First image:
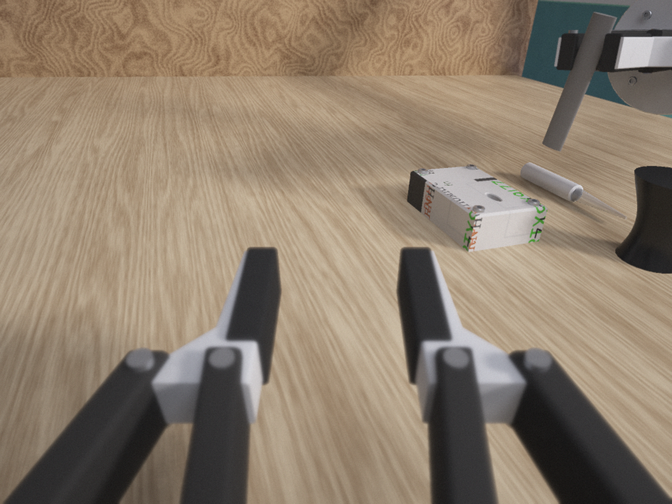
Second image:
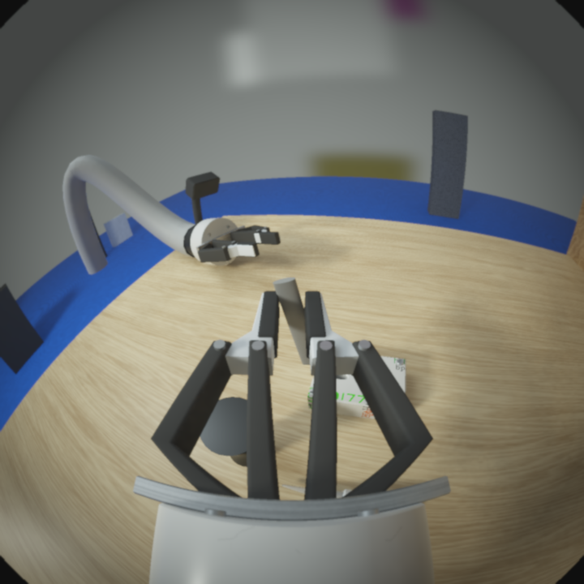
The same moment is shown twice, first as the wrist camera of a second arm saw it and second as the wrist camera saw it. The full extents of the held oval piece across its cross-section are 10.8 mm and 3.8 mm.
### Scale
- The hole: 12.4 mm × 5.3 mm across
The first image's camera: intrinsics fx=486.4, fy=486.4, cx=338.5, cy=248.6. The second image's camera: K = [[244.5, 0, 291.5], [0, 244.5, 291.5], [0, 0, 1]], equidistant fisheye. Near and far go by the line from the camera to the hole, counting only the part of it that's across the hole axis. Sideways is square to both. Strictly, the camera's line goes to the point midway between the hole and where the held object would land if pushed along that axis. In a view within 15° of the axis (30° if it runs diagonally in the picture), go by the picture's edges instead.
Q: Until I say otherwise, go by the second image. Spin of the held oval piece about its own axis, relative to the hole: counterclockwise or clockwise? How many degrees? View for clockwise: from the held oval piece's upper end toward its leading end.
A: counterclockwise, 18°

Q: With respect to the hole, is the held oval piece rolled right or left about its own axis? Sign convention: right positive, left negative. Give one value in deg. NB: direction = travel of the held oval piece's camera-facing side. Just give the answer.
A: 18

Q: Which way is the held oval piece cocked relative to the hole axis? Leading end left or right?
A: right

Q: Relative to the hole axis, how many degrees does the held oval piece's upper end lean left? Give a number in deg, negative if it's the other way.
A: 8

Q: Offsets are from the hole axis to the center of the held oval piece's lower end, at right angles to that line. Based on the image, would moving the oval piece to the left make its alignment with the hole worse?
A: Yes

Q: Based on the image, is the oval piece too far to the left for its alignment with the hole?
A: Yes

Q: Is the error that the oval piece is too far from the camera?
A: No

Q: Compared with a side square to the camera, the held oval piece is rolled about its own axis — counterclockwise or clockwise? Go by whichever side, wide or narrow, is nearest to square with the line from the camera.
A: clockwise
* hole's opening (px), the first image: [493, 196]
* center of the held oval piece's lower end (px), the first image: [551, 147]
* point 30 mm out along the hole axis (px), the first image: [504, 144]
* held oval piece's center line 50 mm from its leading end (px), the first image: [593, 44]
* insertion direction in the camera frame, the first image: [-0.05, 0.88, 0.48]
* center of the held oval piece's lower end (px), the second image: [310, 362]
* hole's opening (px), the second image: [339, 376]
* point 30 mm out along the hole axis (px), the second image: [341, 351]
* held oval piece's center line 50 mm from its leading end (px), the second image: [290, 300]
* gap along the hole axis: 32.7 mm
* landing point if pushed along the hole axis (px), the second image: [312, 388]
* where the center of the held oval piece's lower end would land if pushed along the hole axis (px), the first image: [535, 206]
